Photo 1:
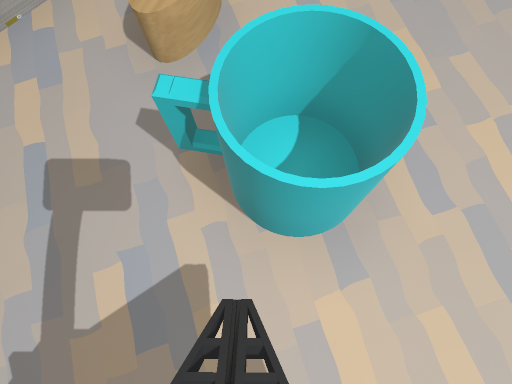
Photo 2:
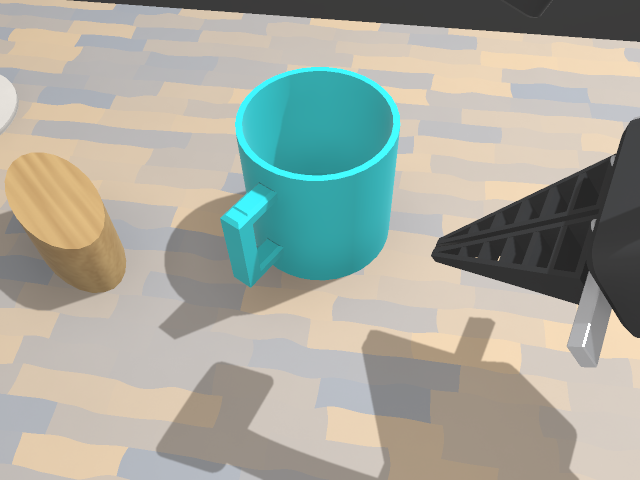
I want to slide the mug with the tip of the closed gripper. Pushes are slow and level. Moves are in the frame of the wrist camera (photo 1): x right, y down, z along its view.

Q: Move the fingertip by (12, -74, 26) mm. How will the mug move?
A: It slides, and turns clockwise by about 10° (seen from above).

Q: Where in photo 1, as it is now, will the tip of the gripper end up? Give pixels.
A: (267, 122)
